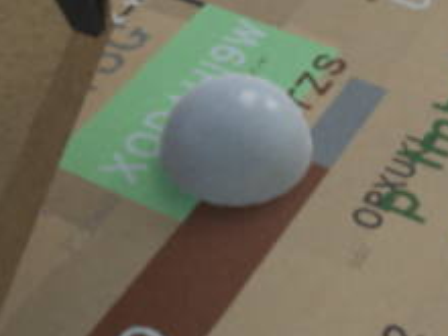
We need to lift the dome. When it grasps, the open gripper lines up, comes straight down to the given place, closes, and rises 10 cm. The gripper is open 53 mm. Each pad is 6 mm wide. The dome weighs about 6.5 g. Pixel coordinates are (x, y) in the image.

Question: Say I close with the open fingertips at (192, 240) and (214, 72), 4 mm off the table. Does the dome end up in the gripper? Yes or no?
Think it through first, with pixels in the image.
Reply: Way in: clear.
The fingers overlap it by 13 mm from their tips.
Width at the pads: 31 mm
Once gripped, the pads press on it about 20° from head-on.
Weight: about 6.5 g
Center of mass: (235, 129), 7 mm horizontally from the middle of where it's gripped
The pads can hold that.
Answer: Yes
